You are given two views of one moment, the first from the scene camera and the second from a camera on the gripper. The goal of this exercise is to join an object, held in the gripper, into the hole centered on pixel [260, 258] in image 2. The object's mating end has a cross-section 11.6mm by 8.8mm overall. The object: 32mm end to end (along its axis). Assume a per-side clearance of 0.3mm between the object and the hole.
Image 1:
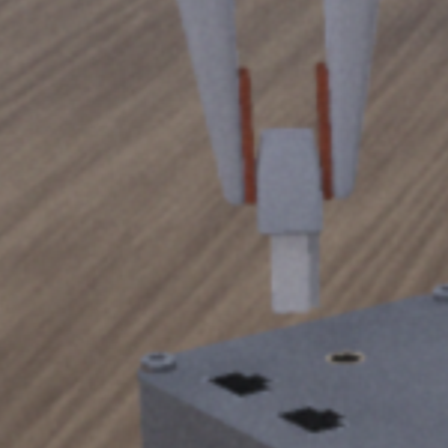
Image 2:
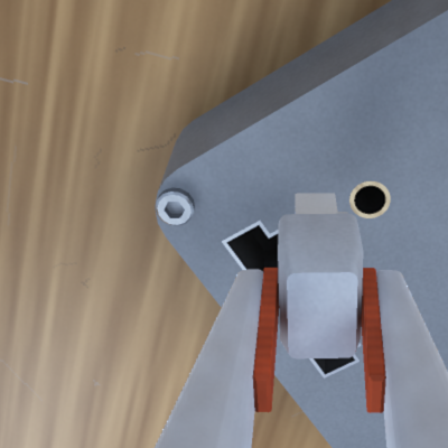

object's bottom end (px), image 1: [290, 306]
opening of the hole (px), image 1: [239, 384]
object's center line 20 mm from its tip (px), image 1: [288, 199]
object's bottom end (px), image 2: [314, 225]
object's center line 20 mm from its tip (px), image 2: [319, 277]
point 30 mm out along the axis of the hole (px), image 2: [251, 353]
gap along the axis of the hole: 10.6 mm
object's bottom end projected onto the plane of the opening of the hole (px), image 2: [314, 198]
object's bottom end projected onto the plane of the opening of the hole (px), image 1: [292, 359]

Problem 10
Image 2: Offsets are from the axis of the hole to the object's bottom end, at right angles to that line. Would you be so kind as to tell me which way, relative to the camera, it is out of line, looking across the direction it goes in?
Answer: Toward the camera

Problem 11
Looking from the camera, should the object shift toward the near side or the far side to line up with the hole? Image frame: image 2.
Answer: Far side

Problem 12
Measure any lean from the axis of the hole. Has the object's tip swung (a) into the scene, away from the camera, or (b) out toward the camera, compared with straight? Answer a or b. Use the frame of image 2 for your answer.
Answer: a

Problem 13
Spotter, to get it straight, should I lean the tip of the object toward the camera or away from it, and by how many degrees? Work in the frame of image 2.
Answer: Toward the camera, 5.2°

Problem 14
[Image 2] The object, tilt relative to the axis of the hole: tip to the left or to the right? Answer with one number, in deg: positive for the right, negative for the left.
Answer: -1.0

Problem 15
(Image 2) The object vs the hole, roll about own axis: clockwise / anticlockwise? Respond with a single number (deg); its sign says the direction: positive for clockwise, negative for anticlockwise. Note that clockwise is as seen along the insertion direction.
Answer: 30.8

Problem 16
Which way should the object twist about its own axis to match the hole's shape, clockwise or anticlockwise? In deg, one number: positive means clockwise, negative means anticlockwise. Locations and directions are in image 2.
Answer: -30.8

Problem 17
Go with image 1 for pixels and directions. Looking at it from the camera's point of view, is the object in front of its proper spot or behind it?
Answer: behind

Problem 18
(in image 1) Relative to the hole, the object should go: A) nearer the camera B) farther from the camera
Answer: A

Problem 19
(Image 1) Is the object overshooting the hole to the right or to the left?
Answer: right

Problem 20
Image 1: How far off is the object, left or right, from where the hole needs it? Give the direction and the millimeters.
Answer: 10.0 mm right
